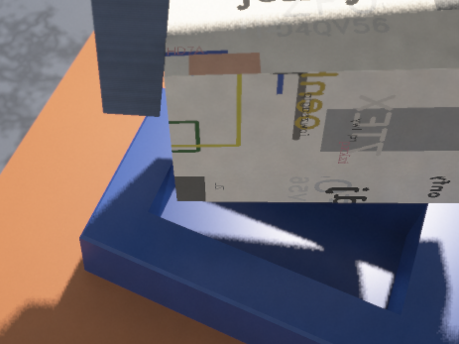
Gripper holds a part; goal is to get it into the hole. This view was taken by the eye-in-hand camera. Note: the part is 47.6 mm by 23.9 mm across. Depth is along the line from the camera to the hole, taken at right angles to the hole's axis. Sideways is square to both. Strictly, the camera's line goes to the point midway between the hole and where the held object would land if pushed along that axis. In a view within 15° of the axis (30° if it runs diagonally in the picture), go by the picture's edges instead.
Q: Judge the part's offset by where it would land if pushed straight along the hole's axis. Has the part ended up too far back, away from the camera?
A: Yes

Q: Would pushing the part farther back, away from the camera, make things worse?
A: Yes

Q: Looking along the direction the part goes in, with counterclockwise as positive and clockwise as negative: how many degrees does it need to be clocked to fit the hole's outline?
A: -21°

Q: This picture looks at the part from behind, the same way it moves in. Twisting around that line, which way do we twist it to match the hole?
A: Clockwise.

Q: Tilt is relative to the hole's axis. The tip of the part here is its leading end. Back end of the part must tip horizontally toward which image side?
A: Right

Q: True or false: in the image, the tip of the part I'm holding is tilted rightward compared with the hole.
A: True
